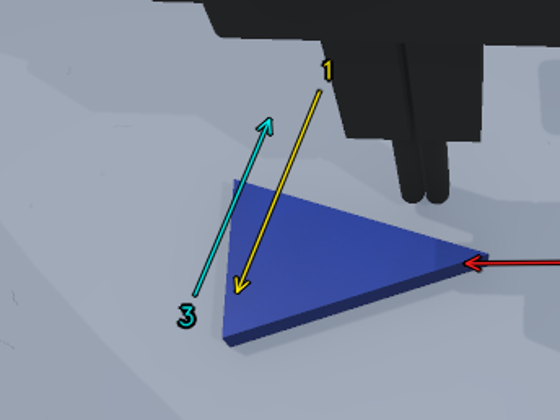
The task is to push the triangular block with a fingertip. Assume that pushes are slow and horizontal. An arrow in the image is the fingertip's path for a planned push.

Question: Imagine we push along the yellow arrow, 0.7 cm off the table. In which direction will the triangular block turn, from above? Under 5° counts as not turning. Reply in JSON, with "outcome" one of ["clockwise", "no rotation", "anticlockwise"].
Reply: {"outcome": "anticlockwise"}
